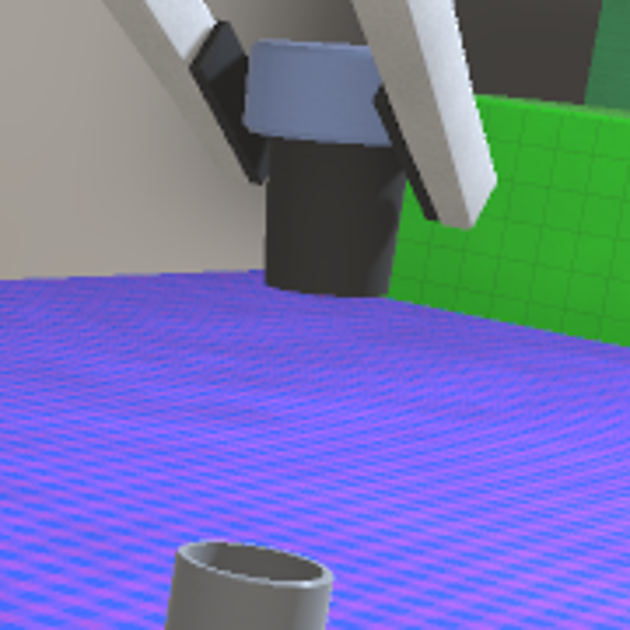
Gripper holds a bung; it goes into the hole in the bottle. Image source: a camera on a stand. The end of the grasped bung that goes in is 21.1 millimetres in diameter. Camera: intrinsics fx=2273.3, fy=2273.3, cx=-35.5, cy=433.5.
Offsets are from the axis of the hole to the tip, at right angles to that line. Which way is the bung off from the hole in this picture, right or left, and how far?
Right, 4 mm
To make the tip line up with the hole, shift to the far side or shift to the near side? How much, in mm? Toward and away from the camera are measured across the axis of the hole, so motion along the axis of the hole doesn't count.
Hard to tell from this view: probably between 4 mm to the near side and 6 mm to the far side. I'd look again from closer, or from another side.
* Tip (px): (325, 287)
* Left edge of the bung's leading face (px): (263, 282)
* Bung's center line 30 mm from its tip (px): (344, 91)
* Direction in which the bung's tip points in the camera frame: [-0.06, 0.98, 0.20]
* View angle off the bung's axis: 82.6°
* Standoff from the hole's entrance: 44 mm
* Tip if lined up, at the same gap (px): (299, 285)
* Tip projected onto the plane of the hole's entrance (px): (280, 563)
